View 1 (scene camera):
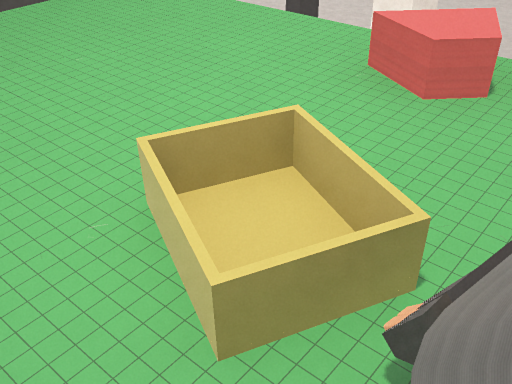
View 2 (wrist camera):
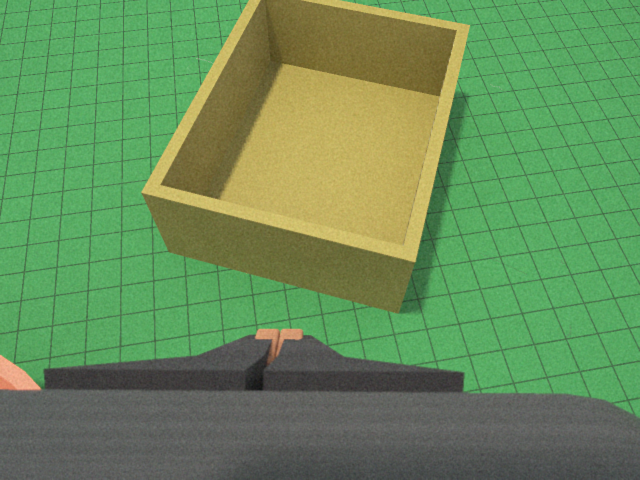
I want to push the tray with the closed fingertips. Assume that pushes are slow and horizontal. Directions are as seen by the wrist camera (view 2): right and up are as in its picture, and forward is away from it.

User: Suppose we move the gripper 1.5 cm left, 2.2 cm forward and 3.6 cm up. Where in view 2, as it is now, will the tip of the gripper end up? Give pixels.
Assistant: (235, 214)

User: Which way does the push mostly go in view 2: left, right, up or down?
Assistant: up

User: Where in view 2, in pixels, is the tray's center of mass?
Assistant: (322, 145)

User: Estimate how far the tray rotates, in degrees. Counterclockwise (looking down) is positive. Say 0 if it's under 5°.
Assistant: -10

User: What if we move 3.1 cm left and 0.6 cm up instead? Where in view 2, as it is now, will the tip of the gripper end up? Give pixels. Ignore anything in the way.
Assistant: (165, 323)

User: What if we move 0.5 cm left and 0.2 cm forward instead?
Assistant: (263, 345)
